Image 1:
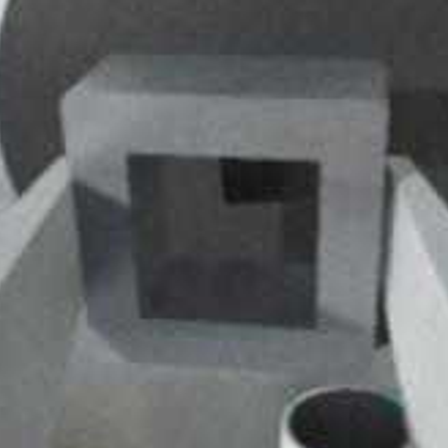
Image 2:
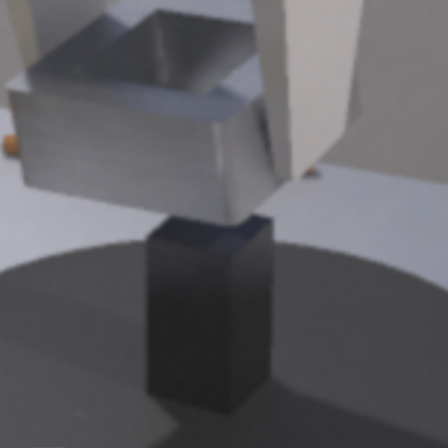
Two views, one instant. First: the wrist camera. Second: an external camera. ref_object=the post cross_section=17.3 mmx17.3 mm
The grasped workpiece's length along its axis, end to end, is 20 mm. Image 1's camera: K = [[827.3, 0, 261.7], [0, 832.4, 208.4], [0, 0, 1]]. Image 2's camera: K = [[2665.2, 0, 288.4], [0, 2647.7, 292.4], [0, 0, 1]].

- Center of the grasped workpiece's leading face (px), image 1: [244, 188]
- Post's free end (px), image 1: [265, 158]
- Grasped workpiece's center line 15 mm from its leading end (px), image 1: [229, 229]
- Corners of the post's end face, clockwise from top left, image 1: [214, 115], [309, 108], [315, 199], [223, 205]
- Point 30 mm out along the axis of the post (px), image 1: [259, 216]
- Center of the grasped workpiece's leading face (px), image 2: [194, 149]
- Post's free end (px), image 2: [210, 226]
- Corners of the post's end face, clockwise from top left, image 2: [145, 235], [190, 198], [274, 218], [232, 256]
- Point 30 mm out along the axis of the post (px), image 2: [212, 75]
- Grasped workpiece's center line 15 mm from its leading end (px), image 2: [183, 74]
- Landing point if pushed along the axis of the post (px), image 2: [193, 224]
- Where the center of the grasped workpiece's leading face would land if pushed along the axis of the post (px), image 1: [248, 162]

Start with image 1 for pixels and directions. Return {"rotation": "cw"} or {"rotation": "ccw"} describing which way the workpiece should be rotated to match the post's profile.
{"rotation": "ccw"}

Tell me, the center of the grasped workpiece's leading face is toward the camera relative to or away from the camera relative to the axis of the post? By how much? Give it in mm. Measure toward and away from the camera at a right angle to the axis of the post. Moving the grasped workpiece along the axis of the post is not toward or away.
Away, 1.2 mm

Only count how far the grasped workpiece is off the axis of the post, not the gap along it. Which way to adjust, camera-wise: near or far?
Near.

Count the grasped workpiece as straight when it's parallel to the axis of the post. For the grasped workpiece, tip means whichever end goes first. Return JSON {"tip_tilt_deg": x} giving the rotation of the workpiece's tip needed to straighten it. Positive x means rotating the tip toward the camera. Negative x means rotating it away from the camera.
{"tip_tilt_deg": -6}

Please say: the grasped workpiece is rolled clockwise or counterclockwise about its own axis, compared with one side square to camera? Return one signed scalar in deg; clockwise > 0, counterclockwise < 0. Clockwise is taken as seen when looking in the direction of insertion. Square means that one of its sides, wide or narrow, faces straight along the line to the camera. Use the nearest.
-19
